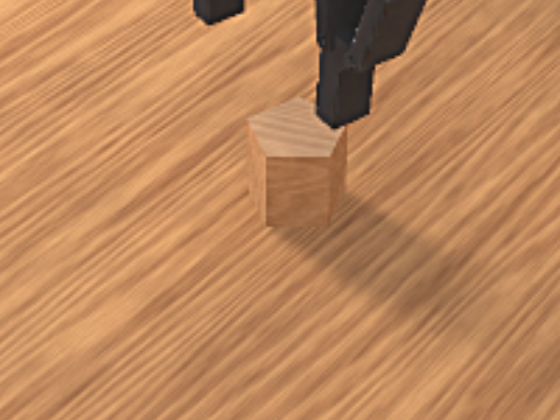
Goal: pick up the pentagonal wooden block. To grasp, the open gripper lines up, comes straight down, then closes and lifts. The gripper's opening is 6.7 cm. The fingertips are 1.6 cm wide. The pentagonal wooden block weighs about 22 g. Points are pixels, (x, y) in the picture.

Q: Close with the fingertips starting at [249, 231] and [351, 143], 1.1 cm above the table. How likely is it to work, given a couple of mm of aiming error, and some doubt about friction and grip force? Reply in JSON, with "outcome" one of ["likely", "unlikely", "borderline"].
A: {"outcome": "likely"}
